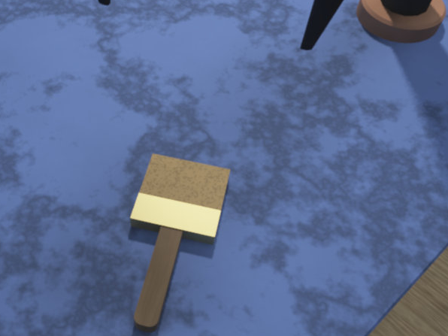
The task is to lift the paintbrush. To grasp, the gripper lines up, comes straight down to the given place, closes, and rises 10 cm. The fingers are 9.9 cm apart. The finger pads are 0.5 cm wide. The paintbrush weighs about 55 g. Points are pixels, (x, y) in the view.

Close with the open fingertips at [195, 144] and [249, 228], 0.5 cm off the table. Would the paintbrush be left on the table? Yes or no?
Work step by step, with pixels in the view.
Way in: clear.
The fingers overlap it by 0.7 cm from their tips.
They meet a corner or a slope.
That's too steep for friction to hold.
Answer: Yes
